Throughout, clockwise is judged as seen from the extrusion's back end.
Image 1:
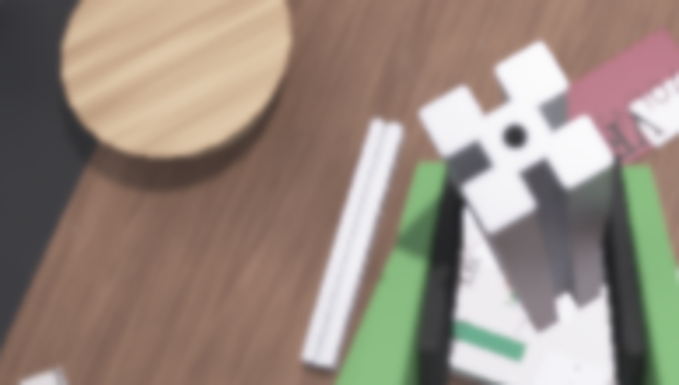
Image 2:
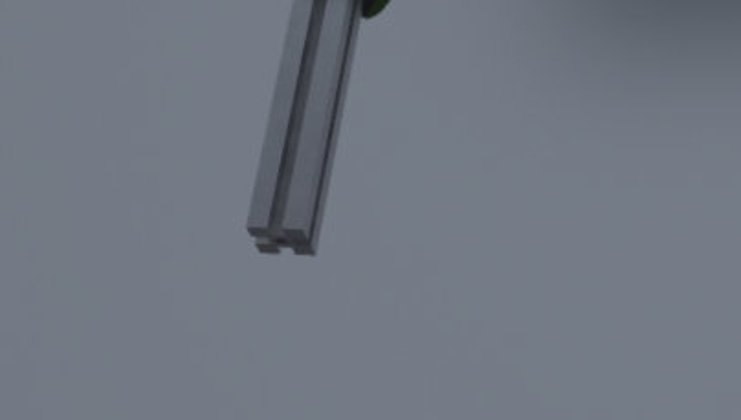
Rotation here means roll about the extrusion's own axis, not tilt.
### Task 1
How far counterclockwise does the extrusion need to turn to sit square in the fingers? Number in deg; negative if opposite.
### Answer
-31
